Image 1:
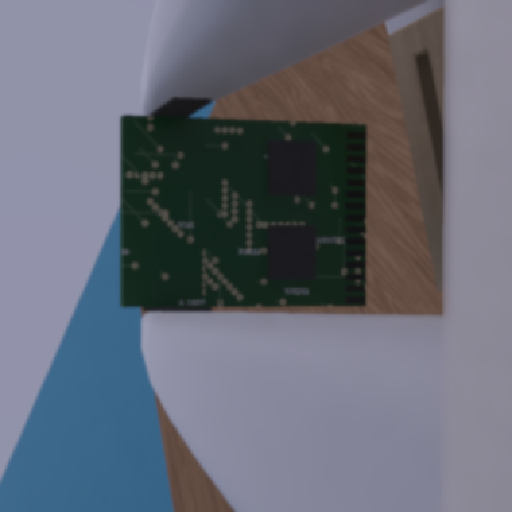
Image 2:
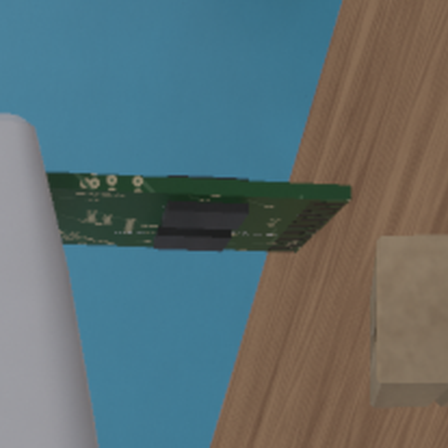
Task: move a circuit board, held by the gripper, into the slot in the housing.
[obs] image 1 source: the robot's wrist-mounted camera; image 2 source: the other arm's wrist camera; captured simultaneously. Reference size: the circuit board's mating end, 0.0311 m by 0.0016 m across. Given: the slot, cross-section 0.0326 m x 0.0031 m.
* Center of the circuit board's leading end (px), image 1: (364, 215)
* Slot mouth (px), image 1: (439, 157)
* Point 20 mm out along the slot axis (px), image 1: (325, 182)
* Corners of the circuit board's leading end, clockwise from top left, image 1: (362, 126), (367, 123), (367, 306), (361, 306)
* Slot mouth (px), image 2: (372, 334)
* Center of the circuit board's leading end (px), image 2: (322, 222)
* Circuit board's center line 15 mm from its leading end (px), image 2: (189, 217)
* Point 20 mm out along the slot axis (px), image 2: (187, 336)
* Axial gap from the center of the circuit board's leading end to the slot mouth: 5.6 mm
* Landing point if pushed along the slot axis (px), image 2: (371, 221)
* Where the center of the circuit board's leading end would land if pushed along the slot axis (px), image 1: (393, 209)
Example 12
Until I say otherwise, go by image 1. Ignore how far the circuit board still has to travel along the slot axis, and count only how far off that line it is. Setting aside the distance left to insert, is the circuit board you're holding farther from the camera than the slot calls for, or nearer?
Farther
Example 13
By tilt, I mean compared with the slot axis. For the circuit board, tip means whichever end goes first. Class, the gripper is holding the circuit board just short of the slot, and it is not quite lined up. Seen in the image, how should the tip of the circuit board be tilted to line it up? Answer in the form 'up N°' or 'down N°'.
up 12°
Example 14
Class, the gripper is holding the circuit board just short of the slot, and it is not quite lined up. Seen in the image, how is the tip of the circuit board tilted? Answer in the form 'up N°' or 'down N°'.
down 12°
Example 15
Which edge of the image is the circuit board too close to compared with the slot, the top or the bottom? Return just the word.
bottom
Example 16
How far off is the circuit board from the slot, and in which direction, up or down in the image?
6.7 mm down
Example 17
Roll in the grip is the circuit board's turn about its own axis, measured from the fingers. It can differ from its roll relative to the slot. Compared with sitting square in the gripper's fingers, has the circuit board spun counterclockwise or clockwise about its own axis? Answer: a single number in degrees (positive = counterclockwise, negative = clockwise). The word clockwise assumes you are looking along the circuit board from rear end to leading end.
0
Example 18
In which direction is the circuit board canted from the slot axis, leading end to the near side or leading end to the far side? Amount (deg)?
1 degree to the near side
